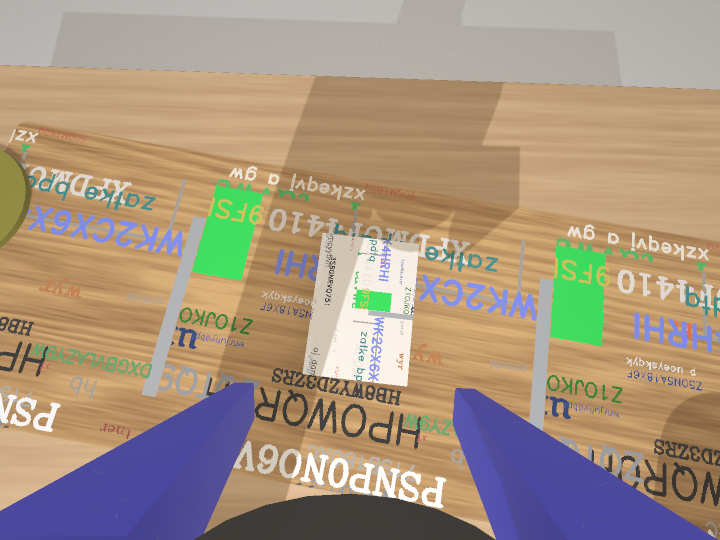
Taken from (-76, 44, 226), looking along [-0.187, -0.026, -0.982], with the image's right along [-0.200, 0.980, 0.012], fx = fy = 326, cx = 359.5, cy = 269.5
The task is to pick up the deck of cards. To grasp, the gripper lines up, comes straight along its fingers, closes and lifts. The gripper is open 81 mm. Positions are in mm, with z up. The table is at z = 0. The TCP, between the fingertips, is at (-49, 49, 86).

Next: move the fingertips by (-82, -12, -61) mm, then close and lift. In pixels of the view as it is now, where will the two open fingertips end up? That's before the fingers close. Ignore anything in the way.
(299, 244) and (425, 247)

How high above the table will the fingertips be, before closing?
25 mm

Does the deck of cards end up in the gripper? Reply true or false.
false

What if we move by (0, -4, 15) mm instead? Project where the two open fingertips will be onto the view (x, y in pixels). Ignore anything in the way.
(231, 406) and (455, 411)

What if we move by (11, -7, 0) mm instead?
(230, 424) and (432, 429)
